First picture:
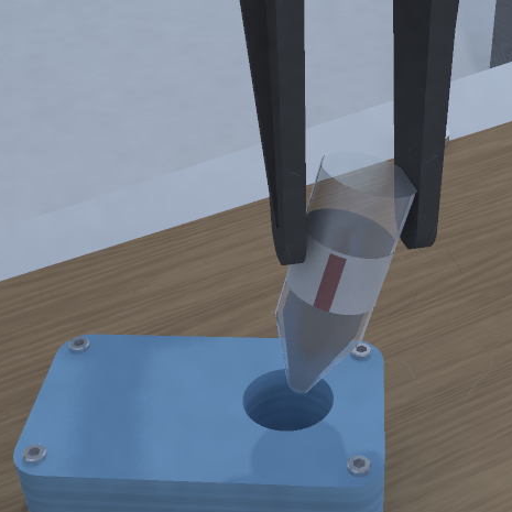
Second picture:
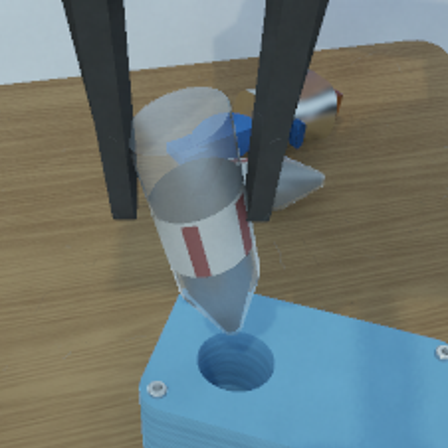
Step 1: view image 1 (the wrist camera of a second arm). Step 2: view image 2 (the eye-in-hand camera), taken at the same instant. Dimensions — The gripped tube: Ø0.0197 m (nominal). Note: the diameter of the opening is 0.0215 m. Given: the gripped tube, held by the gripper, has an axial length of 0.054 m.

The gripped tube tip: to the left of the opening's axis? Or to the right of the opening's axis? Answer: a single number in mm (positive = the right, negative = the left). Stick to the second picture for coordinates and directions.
-2.4
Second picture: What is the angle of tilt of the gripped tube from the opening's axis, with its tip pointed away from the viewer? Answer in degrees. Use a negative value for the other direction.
3
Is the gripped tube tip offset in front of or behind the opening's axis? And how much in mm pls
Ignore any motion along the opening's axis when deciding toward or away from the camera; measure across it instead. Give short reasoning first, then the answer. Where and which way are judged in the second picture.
The second picture: tip at [232, 328], opening at [235, 360]
The first picture: tip at [298, 386], opening at [288, 398]
Let g be the gap along the axis, d the offset away from the second picture's camera, and s the offset to the right in the second picture
s ≈ -2.4 mm
In the second picture it looks 8.2 mm out along the axis: 0.66 g + 0.76 d + 0.01 s = 8.2
In the first picture it looks 2.6 mm out along the axis: 0.74 g - 0.68 d - 0.02 s = 2.6
Solving: g = 7.4 mm, d = 4.4 mm
Answer: 4.4 mm behind
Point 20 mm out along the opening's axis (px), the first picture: [284, 332]
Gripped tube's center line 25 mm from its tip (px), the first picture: [328, 296]
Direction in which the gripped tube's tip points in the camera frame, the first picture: [-0.24, 0.83, 0.50]
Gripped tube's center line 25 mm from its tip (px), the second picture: [212, 252]
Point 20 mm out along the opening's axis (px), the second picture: [245, 306]
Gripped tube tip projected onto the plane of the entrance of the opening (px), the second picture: [229, 347]
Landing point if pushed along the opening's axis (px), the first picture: [299, 410]
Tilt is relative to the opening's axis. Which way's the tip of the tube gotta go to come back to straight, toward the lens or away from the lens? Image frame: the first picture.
Away
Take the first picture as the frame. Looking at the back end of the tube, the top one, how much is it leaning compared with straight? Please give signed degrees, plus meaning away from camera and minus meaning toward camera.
+4°
